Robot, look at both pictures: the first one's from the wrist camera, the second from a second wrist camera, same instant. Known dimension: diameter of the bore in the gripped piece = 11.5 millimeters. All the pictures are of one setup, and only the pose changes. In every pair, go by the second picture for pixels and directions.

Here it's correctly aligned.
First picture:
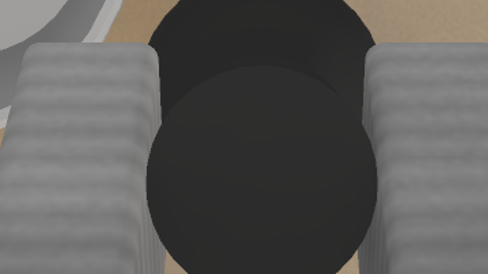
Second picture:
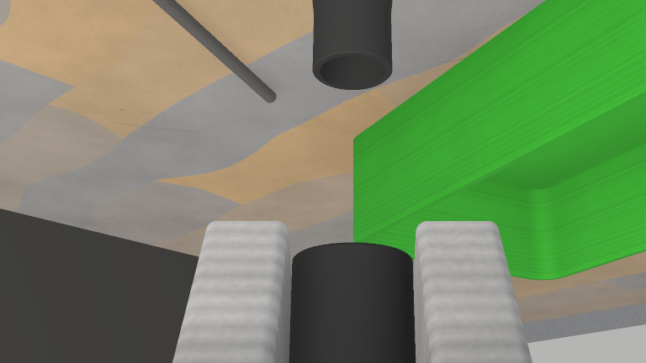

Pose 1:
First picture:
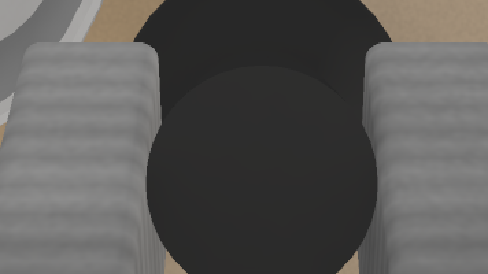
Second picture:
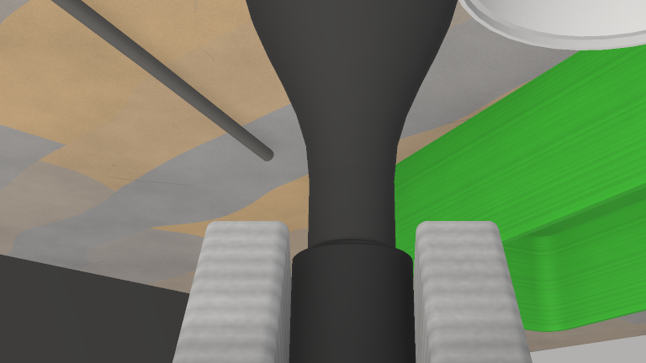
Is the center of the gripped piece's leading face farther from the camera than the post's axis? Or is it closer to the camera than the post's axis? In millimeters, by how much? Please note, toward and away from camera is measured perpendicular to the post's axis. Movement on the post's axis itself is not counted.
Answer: 0.0 mm
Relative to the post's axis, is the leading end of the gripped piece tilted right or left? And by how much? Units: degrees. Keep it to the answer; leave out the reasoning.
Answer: 0.0°
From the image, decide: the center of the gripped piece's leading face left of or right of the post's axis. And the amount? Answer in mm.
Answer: Right, 0.1 mm

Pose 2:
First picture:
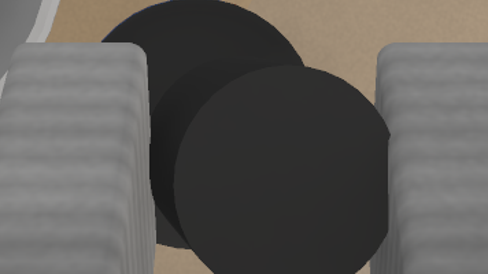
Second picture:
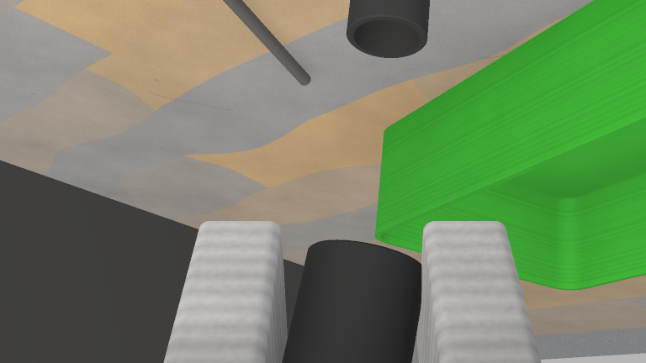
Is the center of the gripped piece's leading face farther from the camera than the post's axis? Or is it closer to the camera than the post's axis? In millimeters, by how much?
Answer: Farther, 3.6 mm
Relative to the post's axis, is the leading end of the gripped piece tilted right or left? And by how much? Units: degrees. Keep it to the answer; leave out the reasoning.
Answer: Right, 5.9°

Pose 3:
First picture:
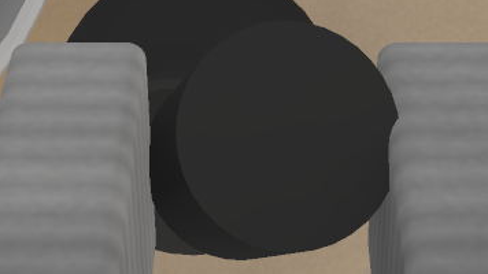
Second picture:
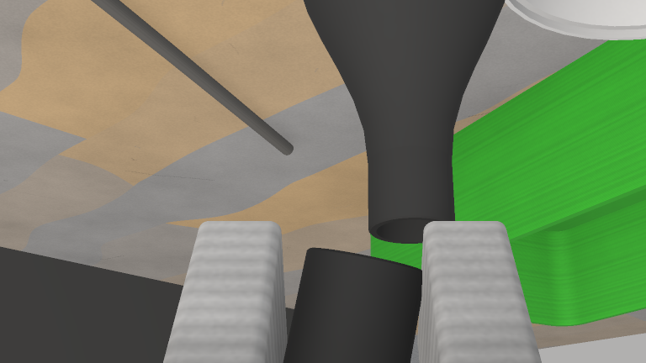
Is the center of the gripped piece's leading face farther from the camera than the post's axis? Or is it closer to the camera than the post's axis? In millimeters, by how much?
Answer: Closer, 1.1 mm
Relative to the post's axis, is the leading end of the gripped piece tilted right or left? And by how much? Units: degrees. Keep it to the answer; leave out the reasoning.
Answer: Right, 11.9°
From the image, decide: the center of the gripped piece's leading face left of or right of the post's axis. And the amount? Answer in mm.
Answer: Left, 5.7 mm

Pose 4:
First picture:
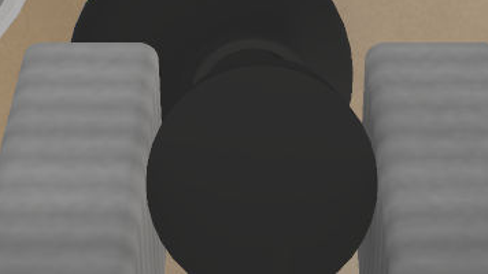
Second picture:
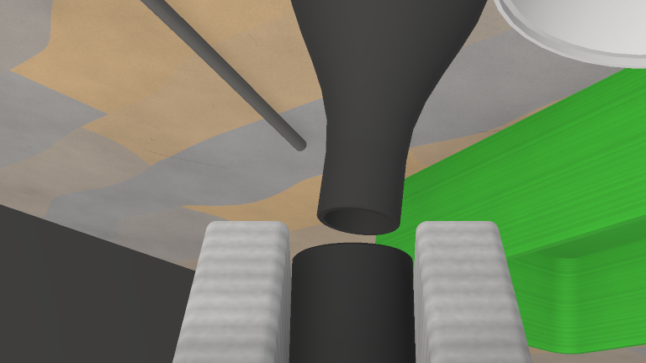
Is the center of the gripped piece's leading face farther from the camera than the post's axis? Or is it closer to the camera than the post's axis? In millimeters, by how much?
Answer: Closer, 3.3 mm
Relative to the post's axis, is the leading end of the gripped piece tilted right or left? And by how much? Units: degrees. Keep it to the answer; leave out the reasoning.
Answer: Left, 6.8°
